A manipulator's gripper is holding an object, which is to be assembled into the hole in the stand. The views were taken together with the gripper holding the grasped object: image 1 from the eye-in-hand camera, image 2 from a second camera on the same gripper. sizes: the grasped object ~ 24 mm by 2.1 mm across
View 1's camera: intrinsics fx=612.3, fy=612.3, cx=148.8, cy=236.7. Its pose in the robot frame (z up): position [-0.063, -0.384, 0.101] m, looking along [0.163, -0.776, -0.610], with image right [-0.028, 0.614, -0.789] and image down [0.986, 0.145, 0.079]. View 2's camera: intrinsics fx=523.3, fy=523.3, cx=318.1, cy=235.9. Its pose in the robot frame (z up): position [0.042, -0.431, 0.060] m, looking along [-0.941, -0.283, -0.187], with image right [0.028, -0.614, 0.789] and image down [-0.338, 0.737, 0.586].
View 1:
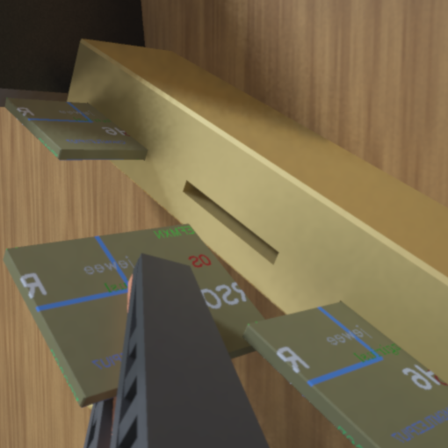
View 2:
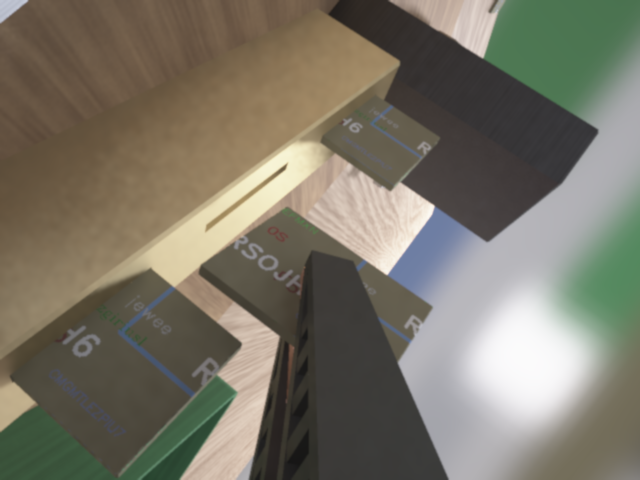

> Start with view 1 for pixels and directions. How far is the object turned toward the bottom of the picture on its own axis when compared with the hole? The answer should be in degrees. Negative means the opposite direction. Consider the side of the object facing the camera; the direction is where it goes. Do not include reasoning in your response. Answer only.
11.3

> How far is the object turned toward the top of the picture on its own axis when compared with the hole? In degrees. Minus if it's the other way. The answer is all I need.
-11.3

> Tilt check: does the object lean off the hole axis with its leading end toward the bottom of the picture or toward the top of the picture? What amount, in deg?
Up, 2.1 deg

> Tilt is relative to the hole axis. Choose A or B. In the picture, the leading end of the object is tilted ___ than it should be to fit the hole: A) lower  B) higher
B

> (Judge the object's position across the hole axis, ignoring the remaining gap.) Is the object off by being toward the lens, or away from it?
Toward the lens, 6.2 mm.

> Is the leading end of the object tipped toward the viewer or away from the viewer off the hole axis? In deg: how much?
Toward, 1.7 deg

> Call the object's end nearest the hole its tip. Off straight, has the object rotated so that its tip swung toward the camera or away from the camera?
Toward the camera
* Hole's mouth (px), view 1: [226, 219]
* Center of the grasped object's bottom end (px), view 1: [228, 280]
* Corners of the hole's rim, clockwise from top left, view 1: [186, 179], [279, 252], [273, 265], [182, 191]
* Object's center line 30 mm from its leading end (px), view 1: [54, 319]
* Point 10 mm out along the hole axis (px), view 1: [182, 223]
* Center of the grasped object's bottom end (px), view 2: [246, 236]
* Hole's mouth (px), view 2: [249, 194]
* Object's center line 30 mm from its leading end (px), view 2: [394, 343]
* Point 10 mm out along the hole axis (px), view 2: [290, 225]
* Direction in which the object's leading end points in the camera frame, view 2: [-0.80, -0.56, 0.22]
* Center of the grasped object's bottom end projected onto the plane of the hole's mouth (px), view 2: [213, 210]
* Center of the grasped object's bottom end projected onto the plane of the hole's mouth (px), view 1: [261, 274]

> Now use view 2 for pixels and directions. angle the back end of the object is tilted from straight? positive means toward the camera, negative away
+2.2°

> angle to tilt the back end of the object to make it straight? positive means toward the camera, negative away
-2.2°
